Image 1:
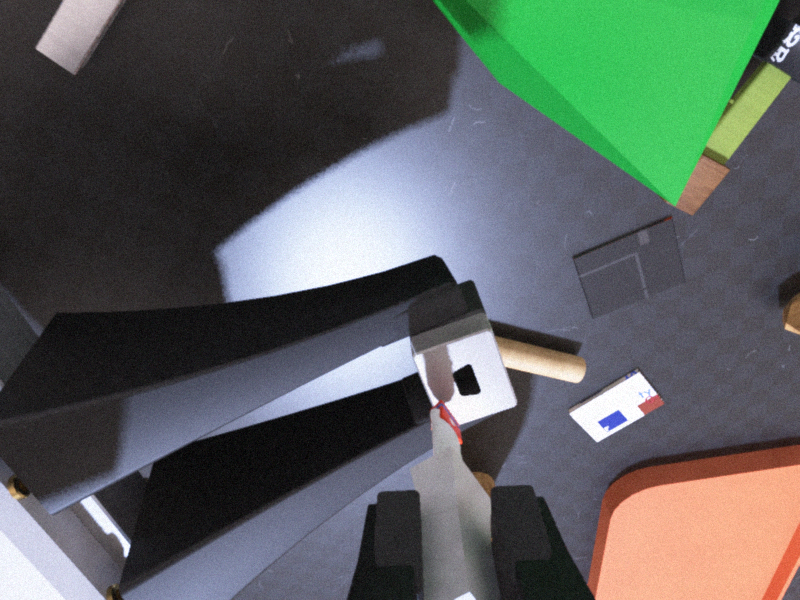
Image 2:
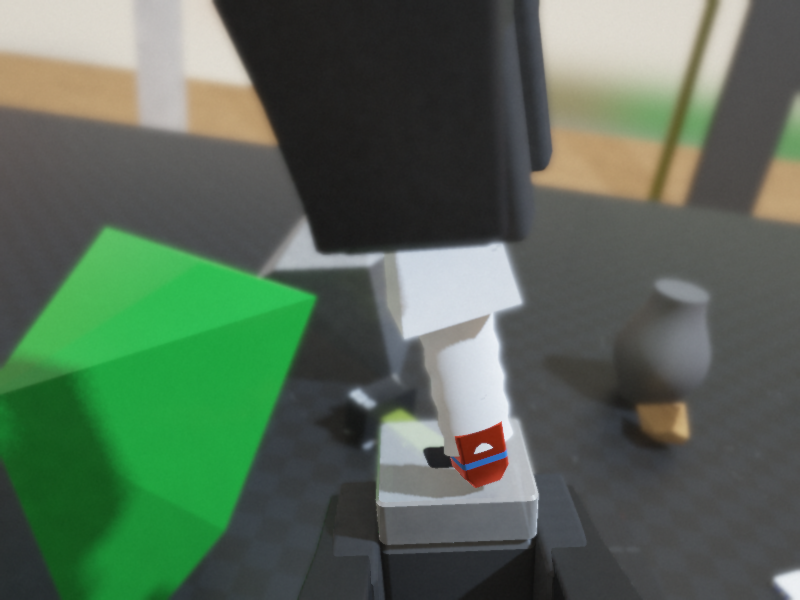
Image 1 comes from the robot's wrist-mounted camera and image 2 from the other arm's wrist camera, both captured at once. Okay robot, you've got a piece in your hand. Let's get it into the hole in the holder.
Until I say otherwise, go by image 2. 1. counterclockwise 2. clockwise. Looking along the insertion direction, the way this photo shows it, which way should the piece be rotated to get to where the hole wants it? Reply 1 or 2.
2

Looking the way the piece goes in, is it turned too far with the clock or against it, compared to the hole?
Against it

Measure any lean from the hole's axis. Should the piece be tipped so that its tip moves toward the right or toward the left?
Its tip should move toward the left.

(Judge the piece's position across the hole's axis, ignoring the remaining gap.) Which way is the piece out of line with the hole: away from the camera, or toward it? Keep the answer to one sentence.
It is out of line toward the camera.

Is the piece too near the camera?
Yes

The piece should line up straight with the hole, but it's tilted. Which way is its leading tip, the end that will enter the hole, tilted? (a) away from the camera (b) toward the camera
a

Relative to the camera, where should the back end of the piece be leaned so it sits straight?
Away from the camera

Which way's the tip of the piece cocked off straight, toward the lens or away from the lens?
Away

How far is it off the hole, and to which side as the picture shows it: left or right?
4.2 mm to the right

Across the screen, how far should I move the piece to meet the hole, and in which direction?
4.2 mm to the left

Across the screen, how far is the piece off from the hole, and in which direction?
4.2 mm to the right
